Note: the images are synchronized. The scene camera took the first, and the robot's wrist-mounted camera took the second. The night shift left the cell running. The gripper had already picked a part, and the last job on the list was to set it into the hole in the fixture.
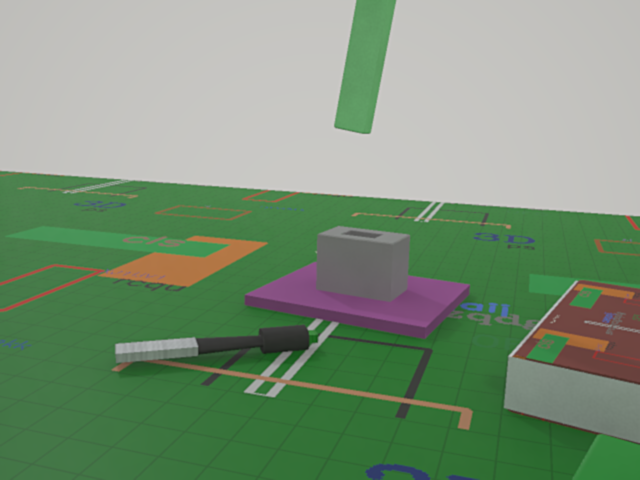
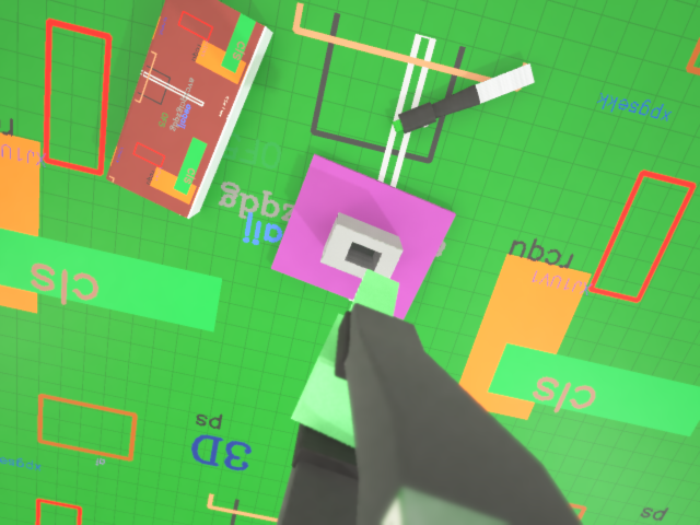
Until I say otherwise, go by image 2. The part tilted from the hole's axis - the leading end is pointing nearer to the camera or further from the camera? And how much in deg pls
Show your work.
Leading end at [379, 284]
50 mm back along its center line: [365, 329]
If it were straight, that would be at [384, 331]
The difference has a component of 2.6 px nearer to the camera
At about 2.3 px/mm, that's 2.6 / 2.3 = 1.1 mm
Its rear end leans asin(1.1 / 50) = 1° that way, so its leading end points further from the camera
So: 1 degree further
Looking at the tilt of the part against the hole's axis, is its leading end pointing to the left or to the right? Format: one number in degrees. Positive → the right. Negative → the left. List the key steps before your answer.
Leading end at [379, 284]
50 mm back along its center line: [365, 329]
If it were straight, that would be at [384, 331]
The difference has a component of 19.0 px to the left
At about 2.56 px/mm, that's 19.0 / 2.56 = 7.4 mm
Its rear end leans asin(7.4 / 50) = 9° that way, so its leading end points to the right
So: 9
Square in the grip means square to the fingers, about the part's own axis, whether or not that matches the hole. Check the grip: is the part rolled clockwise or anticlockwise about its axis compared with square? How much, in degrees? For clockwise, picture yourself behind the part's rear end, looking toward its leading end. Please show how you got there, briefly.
Across its leading end, its midline runs from [364, 277] to [393, 290]
Square in the fingers, that would run from [364, 277] to [393, 290]
So it's rolled about 0°
So: 0 degrees
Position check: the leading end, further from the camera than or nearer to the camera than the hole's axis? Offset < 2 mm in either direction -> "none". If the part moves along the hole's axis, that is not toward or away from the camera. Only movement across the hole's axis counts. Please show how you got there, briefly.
Image 2: leading end at [379, 284], hole at [363, 256]
Image 1: leading end at [352, 131], hole at [362, 234]
Let g be the gap along the axis, d the offset away from image 2's camera, and s the offset to the right in image 2
s ≈ 7.7 mm
In image 2 it looks 13.7 mm out along the axis: 0.31 g + 0.95 d - 0.04 s = 13.7
In image 1 it looks 53.8 mm out along the axis: 0.98 g + 0.2 d - 0.02 s = 53.8
Solving: g = 55.8 mm, d = -3.4 mm
So: nearer
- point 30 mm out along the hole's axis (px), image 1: [364, 179]
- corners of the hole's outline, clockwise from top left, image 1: [341, 234], [350, 230], [383, 234], [374, 238]
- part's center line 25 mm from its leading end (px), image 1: [361, 82]
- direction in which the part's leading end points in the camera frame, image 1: [-0.17, 0.96, 0.23]
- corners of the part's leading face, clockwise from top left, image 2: [368, 270], [397, 283], [390, 298], [361, 285]
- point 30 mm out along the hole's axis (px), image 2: [363, 273]
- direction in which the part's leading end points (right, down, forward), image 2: [0.17, -0.31, 0.94]
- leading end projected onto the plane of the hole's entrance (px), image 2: [375, 250]
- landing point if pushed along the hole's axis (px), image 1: [348, 235]
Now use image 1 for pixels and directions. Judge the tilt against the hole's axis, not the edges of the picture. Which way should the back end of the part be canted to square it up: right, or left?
It should be canted left.
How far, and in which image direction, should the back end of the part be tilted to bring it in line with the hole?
9° to the left
